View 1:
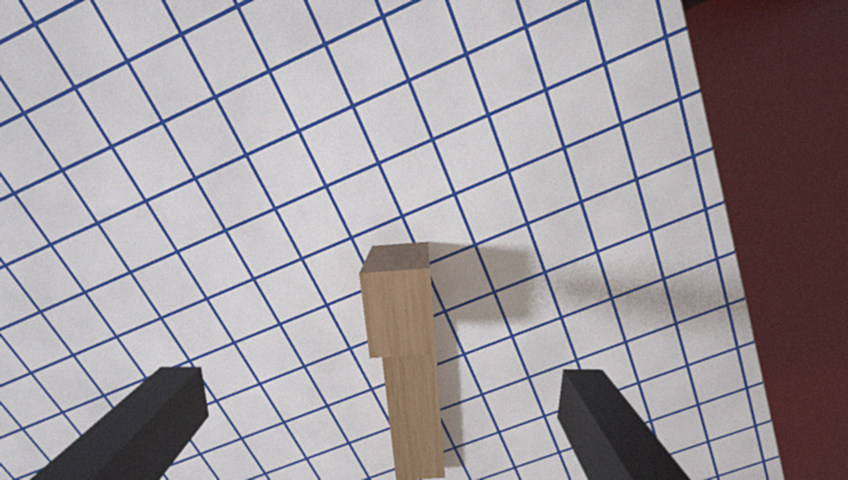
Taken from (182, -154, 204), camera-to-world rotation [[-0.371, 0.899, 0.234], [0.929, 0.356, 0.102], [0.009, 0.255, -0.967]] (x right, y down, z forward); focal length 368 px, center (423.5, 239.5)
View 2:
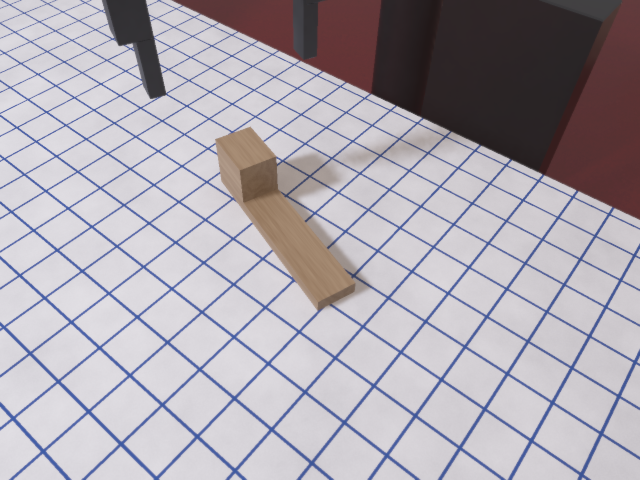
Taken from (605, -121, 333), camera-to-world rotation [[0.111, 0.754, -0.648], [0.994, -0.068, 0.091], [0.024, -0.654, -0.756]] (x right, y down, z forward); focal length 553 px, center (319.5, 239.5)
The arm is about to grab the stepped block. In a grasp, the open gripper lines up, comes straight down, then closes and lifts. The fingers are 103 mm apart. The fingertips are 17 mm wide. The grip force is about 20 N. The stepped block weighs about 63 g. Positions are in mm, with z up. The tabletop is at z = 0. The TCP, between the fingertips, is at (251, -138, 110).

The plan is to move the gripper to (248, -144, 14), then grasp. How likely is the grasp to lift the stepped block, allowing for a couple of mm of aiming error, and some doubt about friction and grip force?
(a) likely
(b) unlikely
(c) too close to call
a

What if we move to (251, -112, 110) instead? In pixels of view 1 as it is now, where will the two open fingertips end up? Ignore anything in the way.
(294, 416) and (636, 418)

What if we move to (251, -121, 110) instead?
(263, 407) and (608, 408)

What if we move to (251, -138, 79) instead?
(254, 334) and (528, 336)

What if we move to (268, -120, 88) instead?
(279, 401) and (559, 403)
